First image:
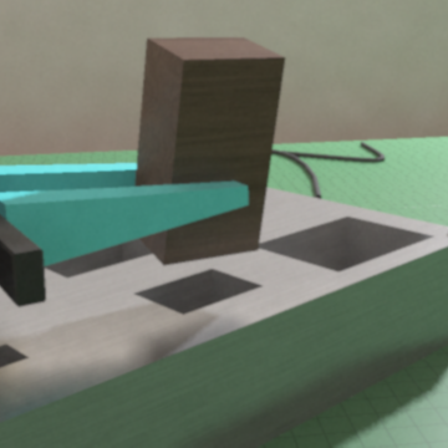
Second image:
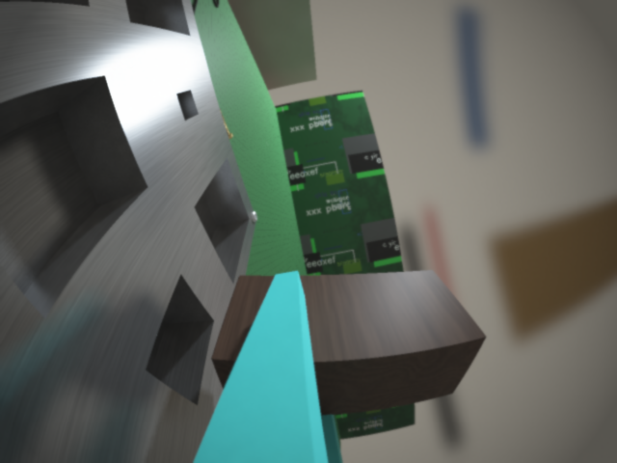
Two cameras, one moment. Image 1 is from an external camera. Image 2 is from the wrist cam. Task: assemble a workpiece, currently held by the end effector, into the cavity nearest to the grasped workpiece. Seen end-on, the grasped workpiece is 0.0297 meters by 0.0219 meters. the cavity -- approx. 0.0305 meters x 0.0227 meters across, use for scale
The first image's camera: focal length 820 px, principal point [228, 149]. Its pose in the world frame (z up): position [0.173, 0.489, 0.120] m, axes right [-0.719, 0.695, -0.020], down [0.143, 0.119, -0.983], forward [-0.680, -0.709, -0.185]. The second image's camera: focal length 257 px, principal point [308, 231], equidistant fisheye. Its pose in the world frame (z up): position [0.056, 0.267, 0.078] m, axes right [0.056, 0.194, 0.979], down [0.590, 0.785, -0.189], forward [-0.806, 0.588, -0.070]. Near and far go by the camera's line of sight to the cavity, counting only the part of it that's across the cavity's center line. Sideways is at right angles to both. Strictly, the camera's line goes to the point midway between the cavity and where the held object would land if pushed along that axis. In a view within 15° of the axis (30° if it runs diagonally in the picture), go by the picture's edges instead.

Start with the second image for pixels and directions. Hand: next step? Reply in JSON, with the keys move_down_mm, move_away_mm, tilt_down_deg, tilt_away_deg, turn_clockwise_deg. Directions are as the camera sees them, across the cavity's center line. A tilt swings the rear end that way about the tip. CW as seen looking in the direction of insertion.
{"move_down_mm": -1.1, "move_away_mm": 0.6, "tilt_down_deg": -7, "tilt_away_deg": -10, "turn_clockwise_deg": -13}
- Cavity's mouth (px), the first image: [198, 289]
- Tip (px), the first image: [194, 240]
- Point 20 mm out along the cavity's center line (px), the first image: [196, 223]
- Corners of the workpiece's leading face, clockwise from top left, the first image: [131, 230], [221, 218], [258, 250], [163, 266]
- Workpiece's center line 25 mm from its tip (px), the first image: [203, 159]
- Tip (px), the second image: [234, 342]
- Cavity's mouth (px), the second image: [186, 340]
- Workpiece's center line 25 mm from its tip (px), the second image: [334, 342]
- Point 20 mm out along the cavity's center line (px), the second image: [252, 336]
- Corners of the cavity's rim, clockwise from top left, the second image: [180, 273], [214, 320], [197, 405], [145, 370]
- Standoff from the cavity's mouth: 15.1 mm
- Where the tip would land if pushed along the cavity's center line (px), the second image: [185, 344]
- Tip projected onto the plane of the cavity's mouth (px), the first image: [195, 290]
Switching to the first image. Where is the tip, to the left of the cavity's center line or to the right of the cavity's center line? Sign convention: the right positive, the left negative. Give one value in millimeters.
-0.9
